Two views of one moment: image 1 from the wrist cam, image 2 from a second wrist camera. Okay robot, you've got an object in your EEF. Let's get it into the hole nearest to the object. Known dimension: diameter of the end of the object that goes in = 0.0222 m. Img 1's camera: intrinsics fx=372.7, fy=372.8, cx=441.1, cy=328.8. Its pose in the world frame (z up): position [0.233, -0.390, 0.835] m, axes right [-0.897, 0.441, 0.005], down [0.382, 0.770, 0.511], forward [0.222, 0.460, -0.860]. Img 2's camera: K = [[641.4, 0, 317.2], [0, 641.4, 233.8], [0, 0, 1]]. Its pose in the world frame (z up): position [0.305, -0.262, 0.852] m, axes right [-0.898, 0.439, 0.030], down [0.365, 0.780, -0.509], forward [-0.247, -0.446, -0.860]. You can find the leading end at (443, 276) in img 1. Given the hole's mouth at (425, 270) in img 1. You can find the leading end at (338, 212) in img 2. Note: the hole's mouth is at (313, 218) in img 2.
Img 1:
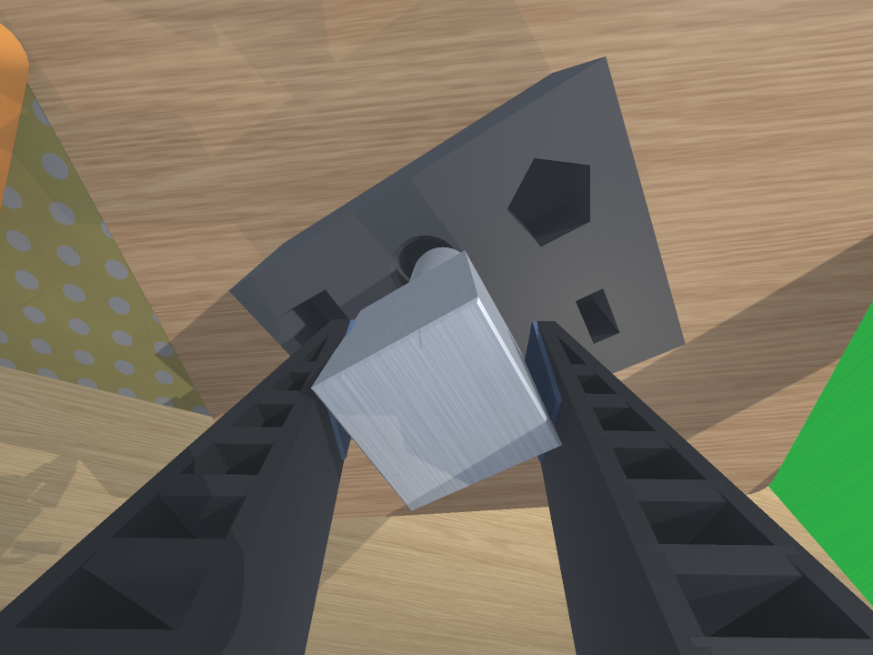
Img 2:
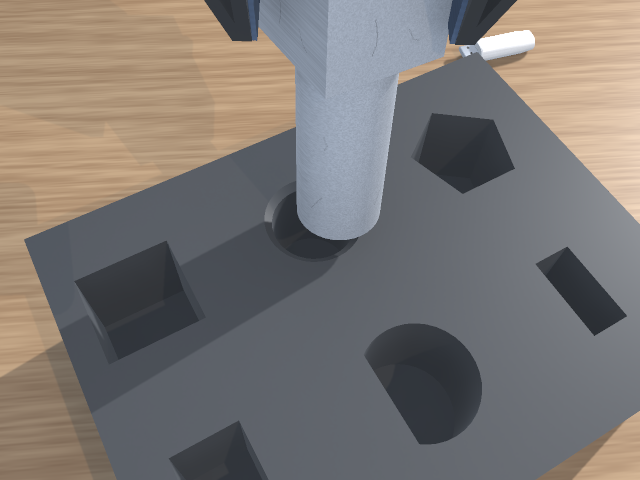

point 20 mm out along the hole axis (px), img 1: (424, 293)
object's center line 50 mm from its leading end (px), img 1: (442, 325)
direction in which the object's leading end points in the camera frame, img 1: [0.01, -0.37, 0.93]
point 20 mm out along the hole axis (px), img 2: (315, 175)
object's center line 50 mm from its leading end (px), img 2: (347, 54)
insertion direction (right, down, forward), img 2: [-0.03, 0.51, 0.86]
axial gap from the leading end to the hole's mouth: 4.1 mm
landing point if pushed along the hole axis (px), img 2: (337, 221)
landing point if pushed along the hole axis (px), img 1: (442, 272)
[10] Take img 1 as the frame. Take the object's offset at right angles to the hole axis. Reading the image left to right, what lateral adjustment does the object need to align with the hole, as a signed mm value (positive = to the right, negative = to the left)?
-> -6.5 mm
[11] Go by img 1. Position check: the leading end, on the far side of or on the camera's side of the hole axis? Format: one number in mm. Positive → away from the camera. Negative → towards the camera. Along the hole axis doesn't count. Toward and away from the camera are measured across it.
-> 0.4
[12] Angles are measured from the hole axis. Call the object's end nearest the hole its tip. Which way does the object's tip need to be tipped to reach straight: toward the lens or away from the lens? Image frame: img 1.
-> Toward the lens, by 9°.
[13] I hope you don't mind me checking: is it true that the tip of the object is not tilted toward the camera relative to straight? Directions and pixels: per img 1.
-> Yes
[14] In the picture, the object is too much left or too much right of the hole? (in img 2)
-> Too much right
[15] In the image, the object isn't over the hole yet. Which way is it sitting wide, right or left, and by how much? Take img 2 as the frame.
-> Right, 6.5 mm
